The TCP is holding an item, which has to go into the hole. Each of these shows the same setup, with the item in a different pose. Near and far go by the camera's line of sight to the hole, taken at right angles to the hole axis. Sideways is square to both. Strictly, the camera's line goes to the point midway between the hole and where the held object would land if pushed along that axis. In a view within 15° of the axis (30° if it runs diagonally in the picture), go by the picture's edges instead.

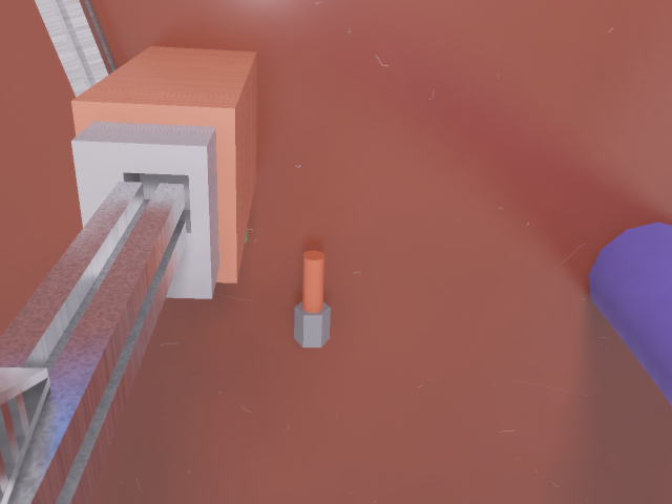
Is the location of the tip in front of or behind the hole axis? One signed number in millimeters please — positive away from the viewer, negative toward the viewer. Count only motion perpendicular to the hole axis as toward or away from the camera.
0.0
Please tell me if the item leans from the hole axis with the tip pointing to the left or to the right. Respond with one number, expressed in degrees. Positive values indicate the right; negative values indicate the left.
0
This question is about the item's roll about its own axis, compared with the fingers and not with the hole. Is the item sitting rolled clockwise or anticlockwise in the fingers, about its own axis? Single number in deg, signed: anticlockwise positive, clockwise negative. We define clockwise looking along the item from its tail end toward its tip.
0
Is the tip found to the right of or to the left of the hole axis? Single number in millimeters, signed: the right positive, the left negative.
0.0
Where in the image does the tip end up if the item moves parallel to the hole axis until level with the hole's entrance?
(158, 203)
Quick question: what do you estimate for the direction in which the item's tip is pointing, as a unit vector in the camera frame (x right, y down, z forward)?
[-0.05, -0.45, 0.89]

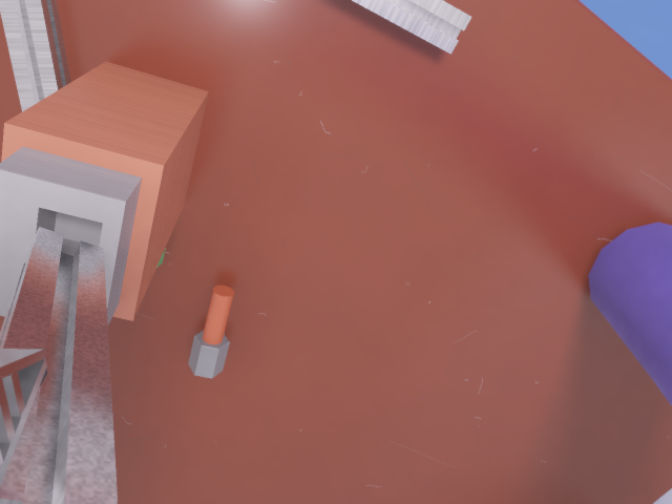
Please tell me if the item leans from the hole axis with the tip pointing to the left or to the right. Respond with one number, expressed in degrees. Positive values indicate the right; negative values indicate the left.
-8
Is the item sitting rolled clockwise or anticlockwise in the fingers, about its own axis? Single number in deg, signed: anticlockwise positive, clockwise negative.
-27
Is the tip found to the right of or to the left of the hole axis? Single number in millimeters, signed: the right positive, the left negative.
2.7
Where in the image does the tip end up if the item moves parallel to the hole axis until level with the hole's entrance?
(75, 244)
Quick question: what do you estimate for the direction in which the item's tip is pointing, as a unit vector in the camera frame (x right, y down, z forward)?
[-0.35, -0.30, 0.89]

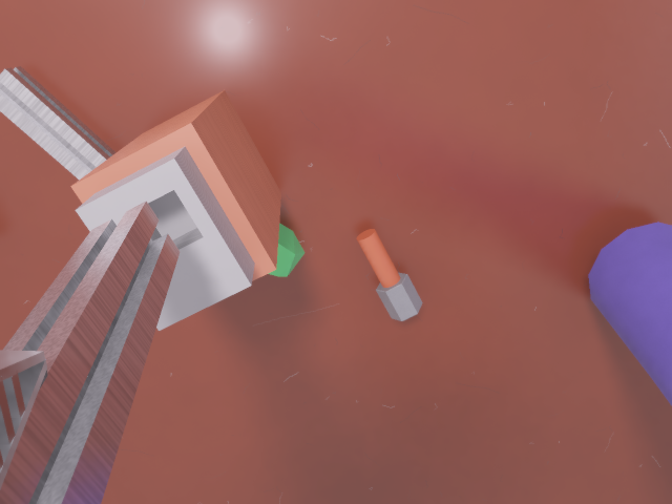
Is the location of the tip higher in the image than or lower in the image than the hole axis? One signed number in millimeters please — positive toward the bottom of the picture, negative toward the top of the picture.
-4.6
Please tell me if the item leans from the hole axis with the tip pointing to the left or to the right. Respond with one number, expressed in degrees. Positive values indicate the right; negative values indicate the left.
-3
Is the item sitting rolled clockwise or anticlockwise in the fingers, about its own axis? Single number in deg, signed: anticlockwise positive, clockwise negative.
29
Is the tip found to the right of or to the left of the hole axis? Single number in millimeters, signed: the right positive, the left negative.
-2.9
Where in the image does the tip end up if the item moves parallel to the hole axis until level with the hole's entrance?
(155, 214)
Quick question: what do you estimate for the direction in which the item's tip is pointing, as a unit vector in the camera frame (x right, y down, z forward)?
[-0.12, -0.37, 0.92]

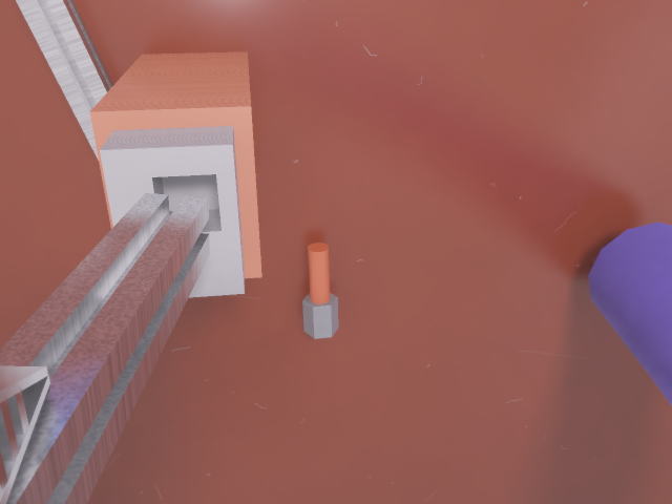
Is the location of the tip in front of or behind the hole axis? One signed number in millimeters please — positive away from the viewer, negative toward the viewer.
2.8
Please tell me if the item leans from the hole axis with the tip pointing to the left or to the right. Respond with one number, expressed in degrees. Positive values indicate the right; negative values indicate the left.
9
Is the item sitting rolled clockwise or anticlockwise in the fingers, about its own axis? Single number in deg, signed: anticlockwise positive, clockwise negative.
0
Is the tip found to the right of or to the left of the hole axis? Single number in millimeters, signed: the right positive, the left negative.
-1.7
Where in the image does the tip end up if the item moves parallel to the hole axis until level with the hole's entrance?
(181, 211)
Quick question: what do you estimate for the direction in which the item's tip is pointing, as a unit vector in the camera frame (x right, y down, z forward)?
[0.02, -0.41, 0.91]

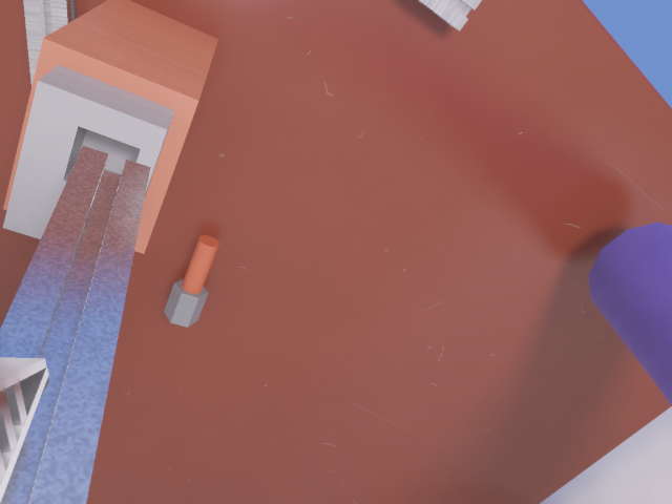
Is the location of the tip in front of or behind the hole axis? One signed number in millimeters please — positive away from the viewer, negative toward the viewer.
-6.2
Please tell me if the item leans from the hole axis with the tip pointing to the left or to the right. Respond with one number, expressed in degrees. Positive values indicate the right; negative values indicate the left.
-5
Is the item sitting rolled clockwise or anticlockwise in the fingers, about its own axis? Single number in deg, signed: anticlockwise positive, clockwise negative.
-20
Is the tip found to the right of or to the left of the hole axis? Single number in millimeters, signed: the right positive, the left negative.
5.0
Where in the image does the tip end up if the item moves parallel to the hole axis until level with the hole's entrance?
(123, 158)
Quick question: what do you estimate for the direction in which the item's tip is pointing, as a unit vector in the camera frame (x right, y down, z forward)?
[-0.17, -0.52, 0.83]
